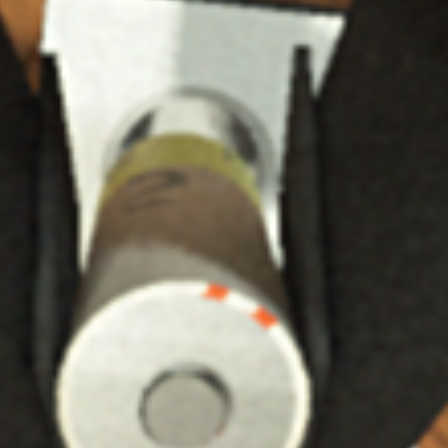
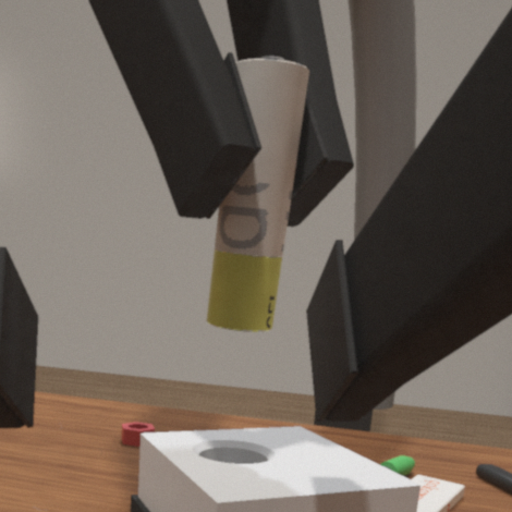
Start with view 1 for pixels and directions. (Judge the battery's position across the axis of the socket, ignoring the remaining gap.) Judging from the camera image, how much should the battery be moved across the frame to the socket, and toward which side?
1.3 mm toward the right

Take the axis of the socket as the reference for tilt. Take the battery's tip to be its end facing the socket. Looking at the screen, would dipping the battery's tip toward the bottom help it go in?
Yes
